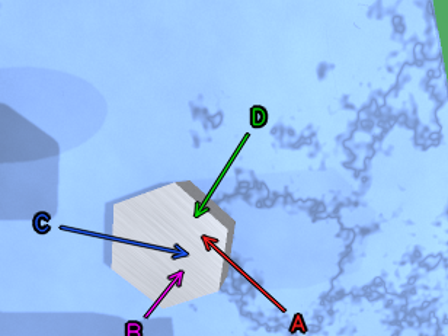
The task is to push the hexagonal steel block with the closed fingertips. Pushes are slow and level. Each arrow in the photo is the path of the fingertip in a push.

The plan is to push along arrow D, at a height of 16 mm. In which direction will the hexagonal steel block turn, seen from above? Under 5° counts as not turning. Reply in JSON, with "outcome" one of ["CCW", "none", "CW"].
{"outcome": "none"}
